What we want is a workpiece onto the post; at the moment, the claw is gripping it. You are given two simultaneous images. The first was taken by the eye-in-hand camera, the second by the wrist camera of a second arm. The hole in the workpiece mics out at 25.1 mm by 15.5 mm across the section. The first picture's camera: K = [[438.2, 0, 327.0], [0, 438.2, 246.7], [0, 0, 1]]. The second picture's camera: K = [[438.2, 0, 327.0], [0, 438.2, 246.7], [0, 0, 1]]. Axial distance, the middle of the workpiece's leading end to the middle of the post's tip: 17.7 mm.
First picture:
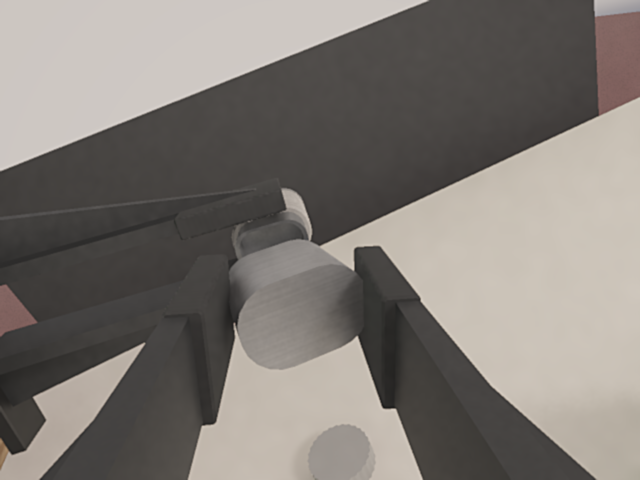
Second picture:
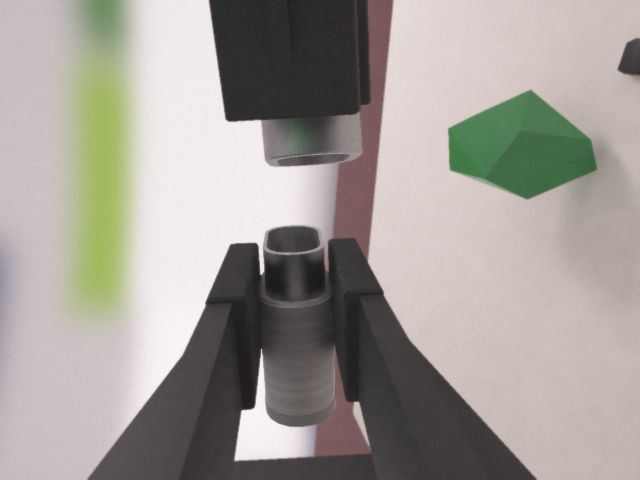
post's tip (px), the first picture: (272, 245)
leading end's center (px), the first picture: (279, 281)
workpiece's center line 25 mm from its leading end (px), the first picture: (302, 311)
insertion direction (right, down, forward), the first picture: [-0.13, -0.31, 0.94]
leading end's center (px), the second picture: (313, 160)
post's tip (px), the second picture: (293, 238)
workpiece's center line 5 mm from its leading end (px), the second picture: (311, 137)
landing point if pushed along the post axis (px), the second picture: (315, 237)
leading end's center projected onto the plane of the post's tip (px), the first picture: (277, 259)
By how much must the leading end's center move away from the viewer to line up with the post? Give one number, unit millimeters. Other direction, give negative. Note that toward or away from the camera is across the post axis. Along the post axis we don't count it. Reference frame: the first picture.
-5.0
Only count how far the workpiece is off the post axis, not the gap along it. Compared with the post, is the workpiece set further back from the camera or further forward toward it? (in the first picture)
Further back
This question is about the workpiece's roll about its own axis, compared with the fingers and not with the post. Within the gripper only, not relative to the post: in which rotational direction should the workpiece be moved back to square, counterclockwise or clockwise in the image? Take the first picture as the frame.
Clockwise
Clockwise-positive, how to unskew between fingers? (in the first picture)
+13°
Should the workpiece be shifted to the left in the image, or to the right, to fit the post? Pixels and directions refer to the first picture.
It should be shifted to the left.
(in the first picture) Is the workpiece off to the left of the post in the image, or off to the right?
It's off to the right.
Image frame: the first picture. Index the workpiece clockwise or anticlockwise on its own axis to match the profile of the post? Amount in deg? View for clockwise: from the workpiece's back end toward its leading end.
anticlockwise, 1°
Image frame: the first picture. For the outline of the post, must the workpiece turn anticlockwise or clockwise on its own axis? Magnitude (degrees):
anticlockwise, 1°
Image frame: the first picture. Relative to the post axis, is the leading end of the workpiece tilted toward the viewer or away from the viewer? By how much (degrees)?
away, 5°
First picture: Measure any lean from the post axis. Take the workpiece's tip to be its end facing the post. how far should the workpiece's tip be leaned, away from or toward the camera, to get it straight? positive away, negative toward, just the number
-5°
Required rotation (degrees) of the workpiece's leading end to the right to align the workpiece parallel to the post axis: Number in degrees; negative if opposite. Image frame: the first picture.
11
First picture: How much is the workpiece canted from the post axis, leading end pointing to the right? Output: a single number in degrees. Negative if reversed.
-11
